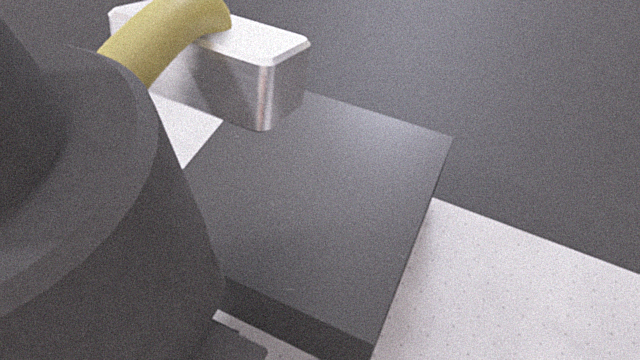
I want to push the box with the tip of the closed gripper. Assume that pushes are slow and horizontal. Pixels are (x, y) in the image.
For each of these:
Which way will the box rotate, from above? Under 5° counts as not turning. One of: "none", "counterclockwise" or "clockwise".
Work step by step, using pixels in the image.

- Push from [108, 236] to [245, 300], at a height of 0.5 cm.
Center of mass: [306, 213]
Looking along the push, its line passes 4.8 cm right of the center of mass.
Pushing on the right turns it counterclockwise.
Answer: counterclockwise
